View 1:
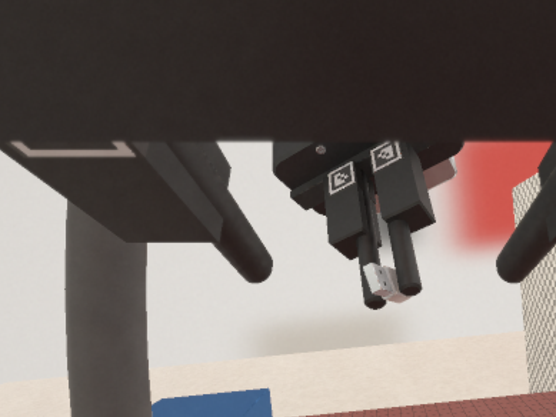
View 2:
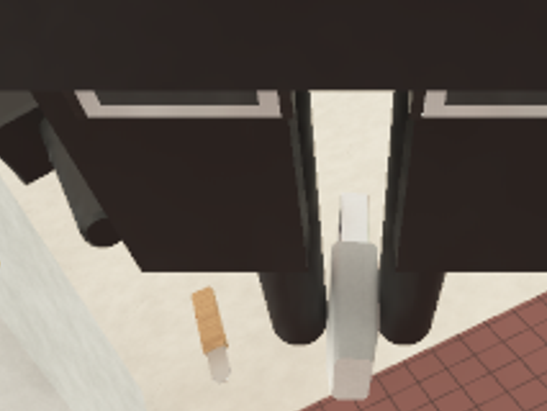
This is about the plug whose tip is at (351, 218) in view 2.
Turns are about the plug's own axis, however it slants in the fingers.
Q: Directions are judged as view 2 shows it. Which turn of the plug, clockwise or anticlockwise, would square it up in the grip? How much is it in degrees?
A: 4.7° anticlockwise

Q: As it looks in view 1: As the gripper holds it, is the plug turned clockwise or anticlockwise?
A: Anticlockwise

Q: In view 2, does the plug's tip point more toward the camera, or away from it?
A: Away

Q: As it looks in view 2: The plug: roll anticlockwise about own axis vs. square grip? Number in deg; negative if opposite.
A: -4.7

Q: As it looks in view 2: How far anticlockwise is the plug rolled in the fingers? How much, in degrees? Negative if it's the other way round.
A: -4.7
